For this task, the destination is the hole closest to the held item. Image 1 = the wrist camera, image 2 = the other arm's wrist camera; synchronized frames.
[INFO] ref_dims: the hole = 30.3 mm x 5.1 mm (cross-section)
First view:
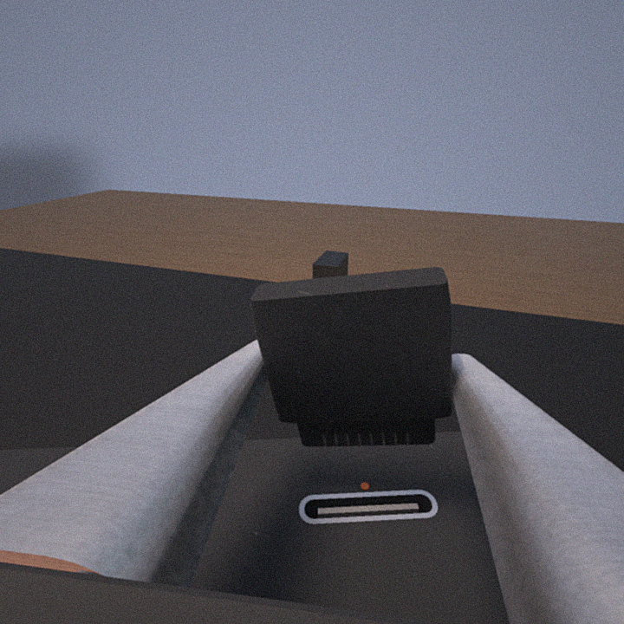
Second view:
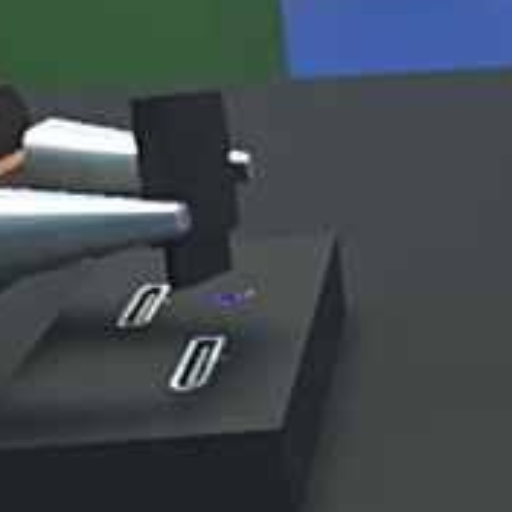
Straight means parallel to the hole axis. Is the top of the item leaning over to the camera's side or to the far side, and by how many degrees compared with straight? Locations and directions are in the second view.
To the far side, 9 degrees.
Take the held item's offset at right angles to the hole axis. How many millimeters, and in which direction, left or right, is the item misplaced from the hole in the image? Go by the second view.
4 mm, right
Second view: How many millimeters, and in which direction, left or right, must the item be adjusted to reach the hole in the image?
4 mm, left
